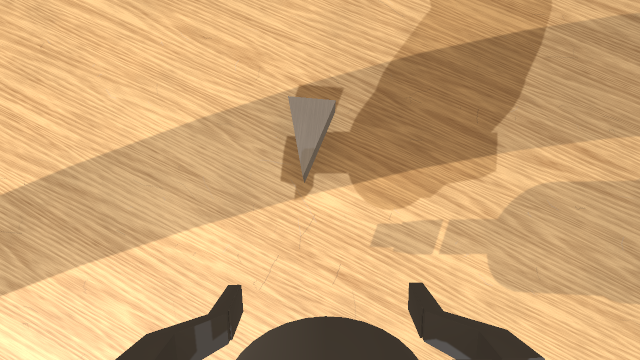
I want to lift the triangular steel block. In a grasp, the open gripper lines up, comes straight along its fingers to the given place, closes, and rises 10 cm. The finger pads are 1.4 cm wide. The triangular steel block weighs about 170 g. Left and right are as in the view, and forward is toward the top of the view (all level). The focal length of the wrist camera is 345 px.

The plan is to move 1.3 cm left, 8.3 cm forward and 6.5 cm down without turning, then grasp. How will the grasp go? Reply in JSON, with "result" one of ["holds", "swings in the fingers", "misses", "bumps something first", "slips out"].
{"result": "holds"}

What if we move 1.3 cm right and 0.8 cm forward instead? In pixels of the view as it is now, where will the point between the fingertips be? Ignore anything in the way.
(352, 279)

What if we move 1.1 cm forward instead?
(325, 274)

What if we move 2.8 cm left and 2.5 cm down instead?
(274, 292)

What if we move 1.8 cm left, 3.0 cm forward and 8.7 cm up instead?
(252, 206)

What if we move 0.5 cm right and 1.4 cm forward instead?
(334, 266)

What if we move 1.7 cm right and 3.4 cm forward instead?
(359, 225)

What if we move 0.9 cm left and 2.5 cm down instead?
(309, 292)

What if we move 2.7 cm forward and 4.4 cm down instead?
(324, 244)
